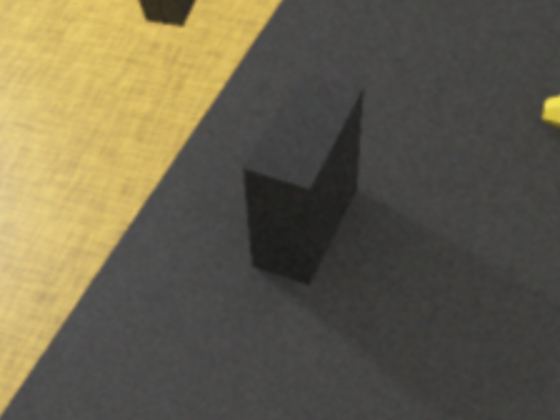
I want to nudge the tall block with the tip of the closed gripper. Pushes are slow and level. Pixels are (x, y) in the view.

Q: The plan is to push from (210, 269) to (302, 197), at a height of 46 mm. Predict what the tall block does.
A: It slides, and turns counterclockwise by about 15° (seen from above).
